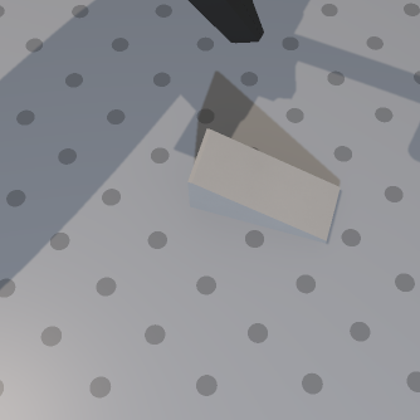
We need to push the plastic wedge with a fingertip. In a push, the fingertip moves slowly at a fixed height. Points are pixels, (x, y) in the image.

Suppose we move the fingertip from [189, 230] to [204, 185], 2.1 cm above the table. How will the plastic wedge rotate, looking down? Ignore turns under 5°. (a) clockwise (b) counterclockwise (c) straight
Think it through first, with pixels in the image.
In the image, it goes mostly up.
The center of mass is at [248, 185]. Projected to the push's height, it's at [248, 173].
The push's line passes left of the center of mass.
Pushing up, left of the center of mass, turns it clockwise.
Answer: a
